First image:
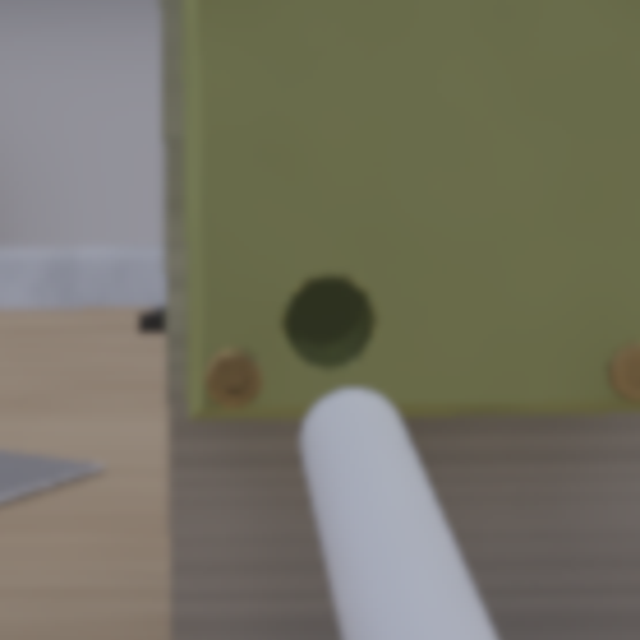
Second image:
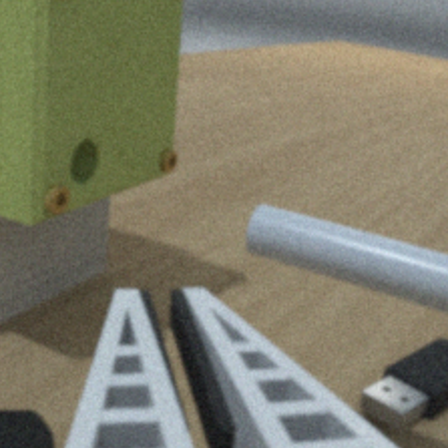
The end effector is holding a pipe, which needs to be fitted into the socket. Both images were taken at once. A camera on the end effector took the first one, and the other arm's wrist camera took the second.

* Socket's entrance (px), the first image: (329,323)
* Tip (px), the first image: (352,441)
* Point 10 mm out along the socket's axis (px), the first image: (334,337)
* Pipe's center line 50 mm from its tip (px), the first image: (395,573)
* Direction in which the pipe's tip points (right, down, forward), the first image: [0.01, -0.33, 0.94]
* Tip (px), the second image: (256,229)
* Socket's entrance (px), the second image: (86,162)
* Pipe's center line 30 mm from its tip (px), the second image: (397,269)
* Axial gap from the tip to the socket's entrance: 44 mm
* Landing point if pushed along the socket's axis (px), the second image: (84,182)
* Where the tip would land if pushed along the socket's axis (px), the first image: (327,363)

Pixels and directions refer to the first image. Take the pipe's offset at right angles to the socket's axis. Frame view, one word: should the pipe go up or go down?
up
